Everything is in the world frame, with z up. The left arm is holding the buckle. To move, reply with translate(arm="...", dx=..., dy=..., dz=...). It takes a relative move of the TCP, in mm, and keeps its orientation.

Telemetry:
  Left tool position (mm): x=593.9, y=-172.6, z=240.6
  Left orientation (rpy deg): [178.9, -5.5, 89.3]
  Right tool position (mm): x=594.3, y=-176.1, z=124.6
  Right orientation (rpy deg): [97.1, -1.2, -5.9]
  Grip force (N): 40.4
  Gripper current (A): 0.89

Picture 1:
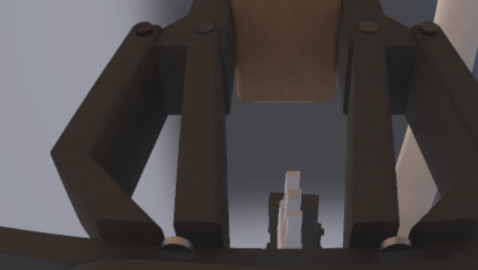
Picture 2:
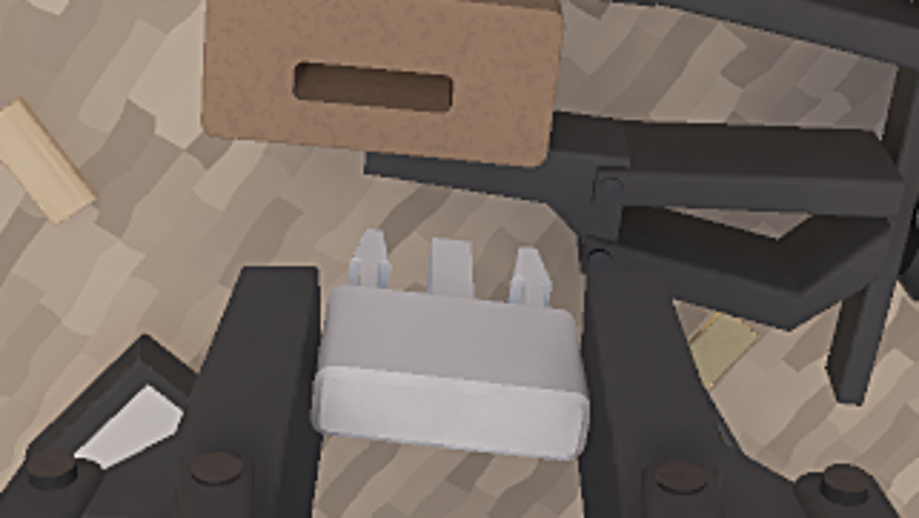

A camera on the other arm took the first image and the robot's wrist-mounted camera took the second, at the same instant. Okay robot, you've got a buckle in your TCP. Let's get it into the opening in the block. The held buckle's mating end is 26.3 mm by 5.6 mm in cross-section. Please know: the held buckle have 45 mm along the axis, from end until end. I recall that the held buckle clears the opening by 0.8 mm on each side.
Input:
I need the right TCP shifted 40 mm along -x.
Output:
translate(arm="right", dx=-40.0, dy=0.0, dz=0.0)
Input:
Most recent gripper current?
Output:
0.89 A
